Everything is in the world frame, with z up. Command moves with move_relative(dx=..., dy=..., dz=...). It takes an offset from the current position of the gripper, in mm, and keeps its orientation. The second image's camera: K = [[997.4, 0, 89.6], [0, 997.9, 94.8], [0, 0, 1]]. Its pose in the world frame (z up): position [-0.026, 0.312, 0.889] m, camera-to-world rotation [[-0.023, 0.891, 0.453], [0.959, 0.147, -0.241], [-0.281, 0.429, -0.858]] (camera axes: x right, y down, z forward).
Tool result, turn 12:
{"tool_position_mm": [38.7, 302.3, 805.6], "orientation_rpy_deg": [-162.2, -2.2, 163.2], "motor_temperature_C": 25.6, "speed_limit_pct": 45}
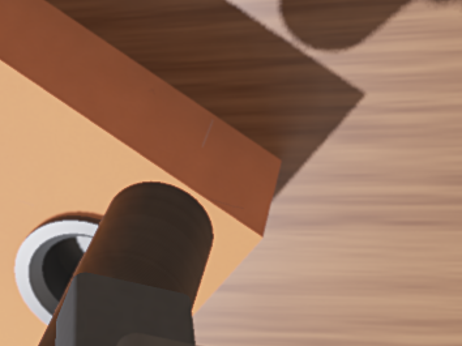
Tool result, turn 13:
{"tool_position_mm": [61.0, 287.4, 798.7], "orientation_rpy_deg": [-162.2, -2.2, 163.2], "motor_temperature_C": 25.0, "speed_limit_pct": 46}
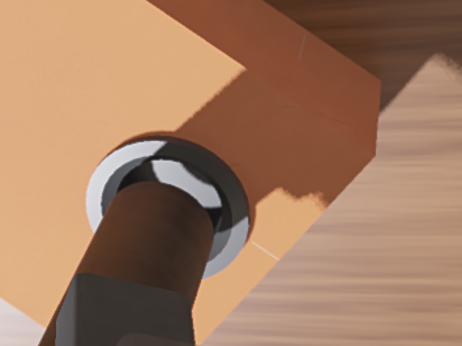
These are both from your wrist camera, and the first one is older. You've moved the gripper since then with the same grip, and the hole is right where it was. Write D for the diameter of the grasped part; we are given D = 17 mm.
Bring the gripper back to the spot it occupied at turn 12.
move_relative(dx=-22.3, dy=14.9, dz=6.9)
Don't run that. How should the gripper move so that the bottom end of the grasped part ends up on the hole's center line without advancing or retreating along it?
move_relative(dx=0.0, dy=0.1, dz=0.0)
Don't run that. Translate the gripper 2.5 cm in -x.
move_relative(dx=-25.0, dy=0.0, dz=0.0)
